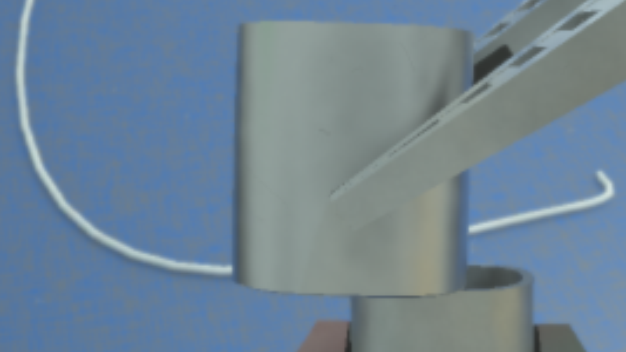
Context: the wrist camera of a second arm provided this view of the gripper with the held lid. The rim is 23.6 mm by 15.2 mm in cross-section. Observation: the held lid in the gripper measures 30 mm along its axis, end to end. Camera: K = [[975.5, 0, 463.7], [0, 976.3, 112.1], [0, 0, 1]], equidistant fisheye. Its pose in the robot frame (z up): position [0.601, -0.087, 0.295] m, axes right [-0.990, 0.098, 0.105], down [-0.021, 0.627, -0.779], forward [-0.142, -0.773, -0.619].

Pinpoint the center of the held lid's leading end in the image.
(349, 281)
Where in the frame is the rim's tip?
(441, 277)
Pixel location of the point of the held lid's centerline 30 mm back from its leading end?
(355, 34)
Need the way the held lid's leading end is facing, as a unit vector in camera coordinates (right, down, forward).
[-0.03, 1.00, 0.00]
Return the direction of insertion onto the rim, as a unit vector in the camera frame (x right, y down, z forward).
[0.01, 1.00, 0.06]
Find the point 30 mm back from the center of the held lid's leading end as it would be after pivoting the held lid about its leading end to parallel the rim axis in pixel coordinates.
(345, 33)
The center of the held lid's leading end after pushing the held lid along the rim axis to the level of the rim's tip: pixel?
(349, 289)
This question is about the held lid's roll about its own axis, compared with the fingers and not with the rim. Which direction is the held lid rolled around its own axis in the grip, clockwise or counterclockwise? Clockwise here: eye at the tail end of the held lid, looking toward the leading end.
clockwise
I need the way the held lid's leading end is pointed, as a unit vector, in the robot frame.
[0.01, 0.62, -0.78]
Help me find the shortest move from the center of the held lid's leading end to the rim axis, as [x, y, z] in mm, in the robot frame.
[-12.0, -4.6, -2.8]
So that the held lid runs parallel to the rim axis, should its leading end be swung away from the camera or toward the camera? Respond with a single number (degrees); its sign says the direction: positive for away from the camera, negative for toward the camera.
3.3
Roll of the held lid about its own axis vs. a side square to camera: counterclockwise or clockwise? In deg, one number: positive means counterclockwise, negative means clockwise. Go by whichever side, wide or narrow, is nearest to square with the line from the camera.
-2.4
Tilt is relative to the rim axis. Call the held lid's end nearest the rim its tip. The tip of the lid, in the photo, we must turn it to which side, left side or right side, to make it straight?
right
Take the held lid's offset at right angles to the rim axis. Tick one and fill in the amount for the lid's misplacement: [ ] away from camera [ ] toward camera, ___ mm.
Toward camera, 6.1 mm
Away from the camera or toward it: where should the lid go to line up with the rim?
Away from it
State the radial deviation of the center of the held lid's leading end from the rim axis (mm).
13.1 mm
